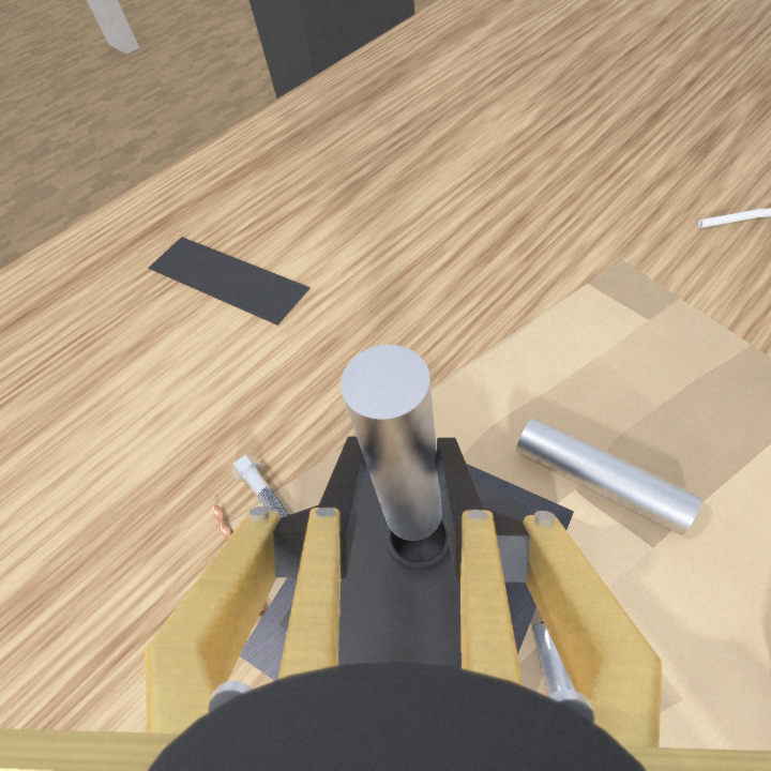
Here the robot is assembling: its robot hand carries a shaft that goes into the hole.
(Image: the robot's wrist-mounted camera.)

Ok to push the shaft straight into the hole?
Yes. It's lined up and straight, so push it straight in.
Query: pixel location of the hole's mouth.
(417, 533)
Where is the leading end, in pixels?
(413, 512)
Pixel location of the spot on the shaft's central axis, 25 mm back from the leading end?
(408, 488)
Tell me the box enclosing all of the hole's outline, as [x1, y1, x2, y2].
[390, 506, 445, 560]
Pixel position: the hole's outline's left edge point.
(390, 538)
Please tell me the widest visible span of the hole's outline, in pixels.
55
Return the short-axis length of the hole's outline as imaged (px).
54
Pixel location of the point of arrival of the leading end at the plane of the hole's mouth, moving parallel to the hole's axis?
(417, 532)
